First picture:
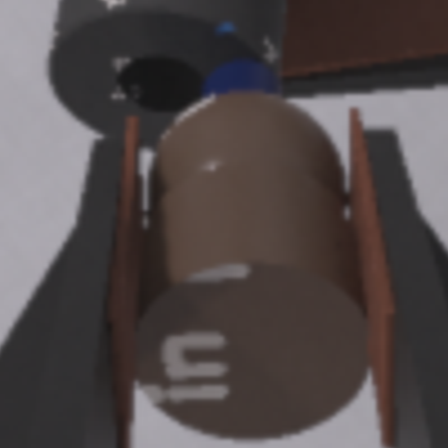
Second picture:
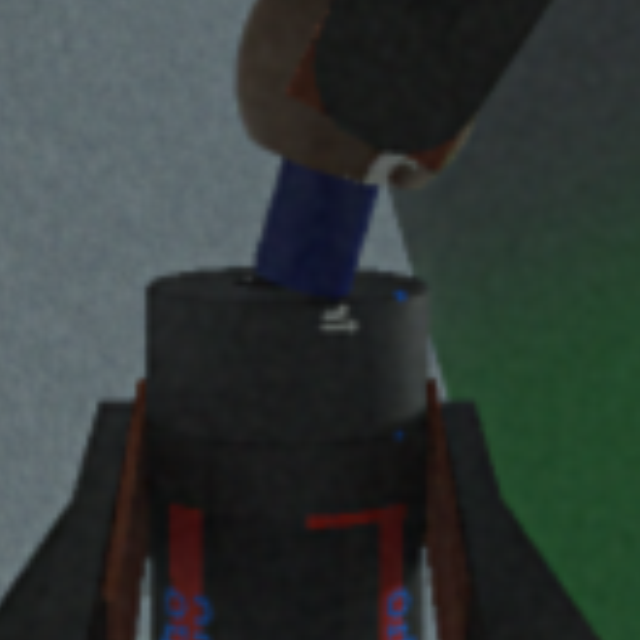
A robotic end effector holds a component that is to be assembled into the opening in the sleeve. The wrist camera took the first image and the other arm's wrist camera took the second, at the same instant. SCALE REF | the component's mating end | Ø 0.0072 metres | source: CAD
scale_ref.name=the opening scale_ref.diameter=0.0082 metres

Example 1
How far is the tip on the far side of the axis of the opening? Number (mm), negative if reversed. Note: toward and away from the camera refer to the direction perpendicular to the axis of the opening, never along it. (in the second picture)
-7.5

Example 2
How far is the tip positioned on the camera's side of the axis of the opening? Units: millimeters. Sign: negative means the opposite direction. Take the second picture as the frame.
7.5

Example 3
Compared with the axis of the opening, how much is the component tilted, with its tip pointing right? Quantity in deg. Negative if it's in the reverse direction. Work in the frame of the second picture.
-15

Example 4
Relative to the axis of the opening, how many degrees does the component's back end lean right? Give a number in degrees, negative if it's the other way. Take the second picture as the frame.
15

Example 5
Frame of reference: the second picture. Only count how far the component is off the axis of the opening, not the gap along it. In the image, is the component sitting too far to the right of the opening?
Yes

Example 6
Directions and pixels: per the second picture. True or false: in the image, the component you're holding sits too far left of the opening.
False
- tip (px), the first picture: [242, 91]
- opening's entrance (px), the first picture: [161, 85]
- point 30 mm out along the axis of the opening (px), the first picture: [119, 370]
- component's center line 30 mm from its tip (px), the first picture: [251, 316]
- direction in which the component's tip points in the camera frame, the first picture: [-0.02, -0.60, 0.80]
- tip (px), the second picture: [300, 279]
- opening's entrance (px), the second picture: [286, 282]
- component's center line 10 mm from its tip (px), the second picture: [339, 143]
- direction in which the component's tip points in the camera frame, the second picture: [-0.27, 0.91, 0.32]
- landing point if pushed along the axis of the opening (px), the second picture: [300, 295]
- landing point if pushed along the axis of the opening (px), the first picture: [243, 81]
